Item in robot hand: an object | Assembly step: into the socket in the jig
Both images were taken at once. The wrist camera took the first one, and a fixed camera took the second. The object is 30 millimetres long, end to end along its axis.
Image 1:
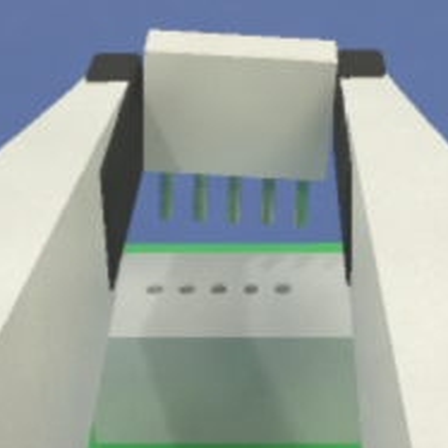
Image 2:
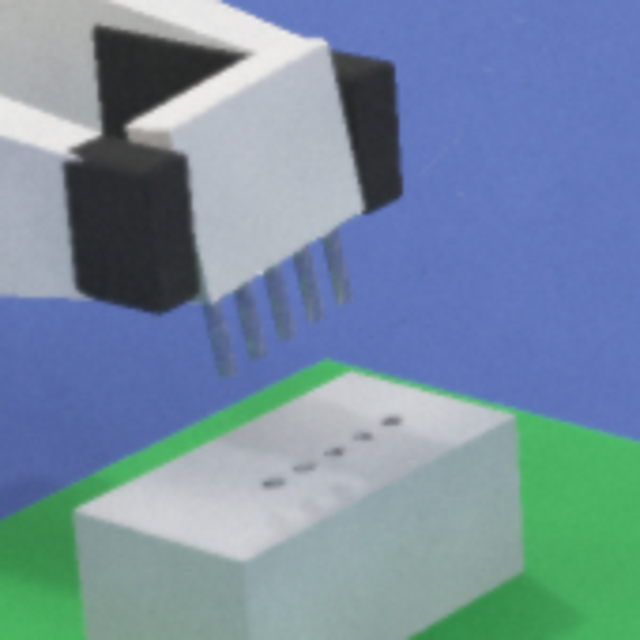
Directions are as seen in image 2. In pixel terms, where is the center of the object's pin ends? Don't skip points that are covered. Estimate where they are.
(287, 337)

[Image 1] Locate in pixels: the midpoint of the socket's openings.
(218, 288)

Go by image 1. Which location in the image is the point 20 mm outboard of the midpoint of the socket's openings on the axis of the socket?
(213, 174)

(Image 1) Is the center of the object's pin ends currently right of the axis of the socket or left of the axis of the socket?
right

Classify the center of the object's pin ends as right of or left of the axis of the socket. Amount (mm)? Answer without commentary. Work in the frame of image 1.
2.6 mm right

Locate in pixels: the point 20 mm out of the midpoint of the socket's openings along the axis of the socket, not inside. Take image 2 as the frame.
(321, 281)

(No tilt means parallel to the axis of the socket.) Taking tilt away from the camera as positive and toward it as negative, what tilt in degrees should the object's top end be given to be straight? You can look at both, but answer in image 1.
+7°

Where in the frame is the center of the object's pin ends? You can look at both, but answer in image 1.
(232, 220)

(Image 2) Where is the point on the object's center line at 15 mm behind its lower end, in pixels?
(257, 209)

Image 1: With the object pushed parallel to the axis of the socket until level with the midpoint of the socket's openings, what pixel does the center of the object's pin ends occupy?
(235, 298)

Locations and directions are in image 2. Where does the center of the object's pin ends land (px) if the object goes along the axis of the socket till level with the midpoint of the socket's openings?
(296, 453)

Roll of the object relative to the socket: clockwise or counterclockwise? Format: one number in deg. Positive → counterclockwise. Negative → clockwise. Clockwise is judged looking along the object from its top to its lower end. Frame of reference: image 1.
2

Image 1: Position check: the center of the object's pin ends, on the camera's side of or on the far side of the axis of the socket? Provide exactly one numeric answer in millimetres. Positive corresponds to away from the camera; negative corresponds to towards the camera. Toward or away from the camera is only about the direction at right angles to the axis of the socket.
-3.3

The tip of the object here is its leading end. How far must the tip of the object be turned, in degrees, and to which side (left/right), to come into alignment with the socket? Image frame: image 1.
4 degrees, right

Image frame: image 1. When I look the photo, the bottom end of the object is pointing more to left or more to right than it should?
left

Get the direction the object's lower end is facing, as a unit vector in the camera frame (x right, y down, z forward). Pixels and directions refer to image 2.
[0.17, 0.89, 0.42]

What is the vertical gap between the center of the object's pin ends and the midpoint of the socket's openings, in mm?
13.8

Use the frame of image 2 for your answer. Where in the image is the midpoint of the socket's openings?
(333, 450)

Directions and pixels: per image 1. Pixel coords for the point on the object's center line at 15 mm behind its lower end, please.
(237, 134)
